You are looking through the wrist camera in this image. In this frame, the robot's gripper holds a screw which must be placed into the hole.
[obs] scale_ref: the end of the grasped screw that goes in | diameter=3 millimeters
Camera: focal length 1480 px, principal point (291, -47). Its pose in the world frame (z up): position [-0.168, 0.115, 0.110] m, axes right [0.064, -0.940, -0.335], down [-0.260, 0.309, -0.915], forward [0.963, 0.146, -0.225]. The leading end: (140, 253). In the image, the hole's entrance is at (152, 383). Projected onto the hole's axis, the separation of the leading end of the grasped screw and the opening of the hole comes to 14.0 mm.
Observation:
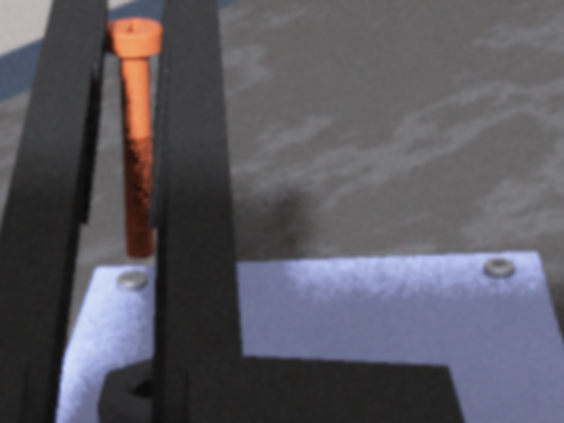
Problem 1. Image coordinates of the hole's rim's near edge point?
(153, 394)

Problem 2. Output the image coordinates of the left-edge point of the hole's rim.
(132, 386)

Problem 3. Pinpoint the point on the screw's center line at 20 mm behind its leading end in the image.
(134, 63)

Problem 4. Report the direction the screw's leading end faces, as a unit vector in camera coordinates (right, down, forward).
[0.00, 0.97, 0.24]

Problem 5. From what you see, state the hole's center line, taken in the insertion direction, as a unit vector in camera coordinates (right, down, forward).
[0.06, 0.97, 0.25]

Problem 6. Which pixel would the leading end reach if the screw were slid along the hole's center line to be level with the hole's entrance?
(151, 378)

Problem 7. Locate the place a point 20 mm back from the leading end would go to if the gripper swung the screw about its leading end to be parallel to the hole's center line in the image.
(123, 64)

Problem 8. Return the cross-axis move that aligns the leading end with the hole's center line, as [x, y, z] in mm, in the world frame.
[-1.0, -0.3, -0.1]

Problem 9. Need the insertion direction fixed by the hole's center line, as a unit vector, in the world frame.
[-0.01, 0.28, -0.96]

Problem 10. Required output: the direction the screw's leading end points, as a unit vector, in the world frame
[-0.02, 0.33, -0.94]

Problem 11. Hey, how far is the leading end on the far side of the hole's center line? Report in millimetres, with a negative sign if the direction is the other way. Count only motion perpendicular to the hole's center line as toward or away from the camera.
1.0

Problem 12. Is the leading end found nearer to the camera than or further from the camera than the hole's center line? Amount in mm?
Further, 1.0 mm

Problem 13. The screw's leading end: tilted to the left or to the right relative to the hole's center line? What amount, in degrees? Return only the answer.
Left, 3.0°
